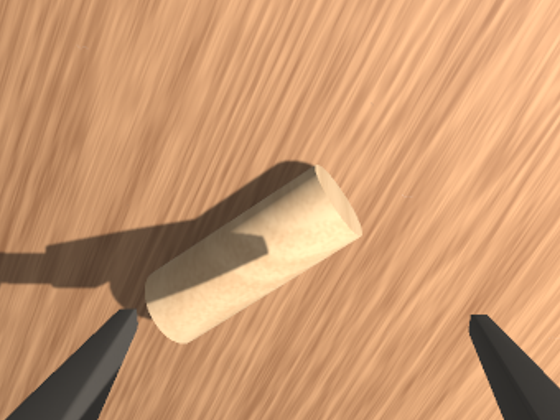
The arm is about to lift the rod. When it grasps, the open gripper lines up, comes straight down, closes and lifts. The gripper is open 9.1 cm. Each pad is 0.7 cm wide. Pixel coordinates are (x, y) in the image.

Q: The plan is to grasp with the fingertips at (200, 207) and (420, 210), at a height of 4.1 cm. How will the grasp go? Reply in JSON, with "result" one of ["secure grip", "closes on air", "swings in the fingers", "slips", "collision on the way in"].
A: {"result": "closes on air"}
